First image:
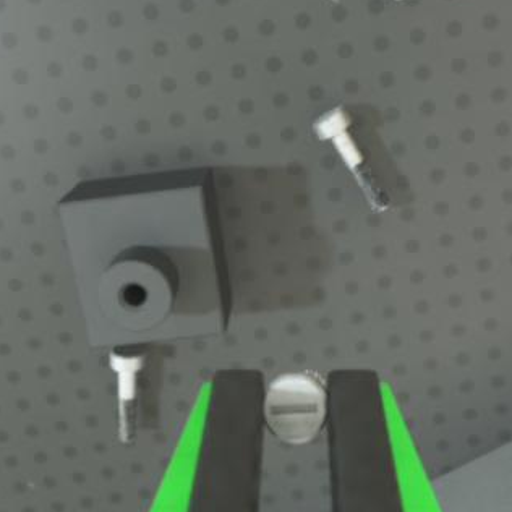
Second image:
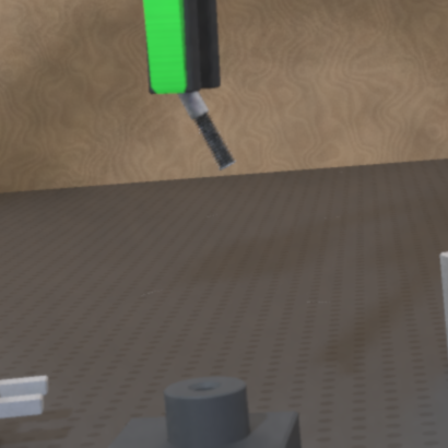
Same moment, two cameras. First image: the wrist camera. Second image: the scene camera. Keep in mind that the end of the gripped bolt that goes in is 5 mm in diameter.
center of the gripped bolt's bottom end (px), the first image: (310, 383)
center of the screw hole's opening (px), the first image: (133, 297)
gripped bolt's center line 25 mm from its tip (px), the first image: (296, 405)
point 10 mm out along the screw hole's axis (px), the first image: (124, 315)
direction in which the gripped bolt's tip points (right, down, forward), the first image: [0.10, 0.10, 0.99]
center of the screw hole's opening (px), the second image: (204, 386)
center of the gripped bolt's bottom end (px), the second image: (228, 166)
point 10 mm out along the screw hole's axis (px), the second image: (200, 340)
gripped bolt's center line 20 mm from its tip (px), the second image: (188, 94)
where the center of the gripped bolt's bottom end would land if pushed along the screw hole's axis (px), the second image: (243, 344)
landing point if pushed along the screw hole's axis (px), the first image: (307, 287)
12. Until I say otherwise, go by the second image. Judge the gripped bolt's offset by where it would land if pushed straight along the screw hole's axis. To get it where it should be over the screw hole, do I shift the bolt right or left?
left
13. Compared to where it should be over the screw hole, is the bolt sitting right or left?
right
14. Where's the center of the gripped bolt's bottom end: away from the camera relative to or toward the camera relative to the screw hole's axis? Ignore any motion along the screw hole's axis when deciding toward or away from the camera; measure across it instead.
away
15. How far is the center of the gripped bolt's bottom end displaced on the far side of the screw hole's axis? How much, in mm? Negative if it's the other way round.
+39.5
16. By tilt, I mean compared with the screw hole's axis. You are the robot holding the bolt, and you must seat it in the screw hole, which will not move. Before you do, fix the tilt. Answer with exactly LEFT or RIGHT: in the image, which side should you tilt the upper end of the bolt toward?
RIGHT
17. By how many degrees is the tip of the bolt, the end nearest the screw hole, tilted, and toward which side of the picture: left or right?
24° to the right
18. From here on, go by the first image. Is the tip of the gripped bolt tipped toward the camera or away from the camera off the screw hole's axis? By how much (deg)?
away, 21 deg
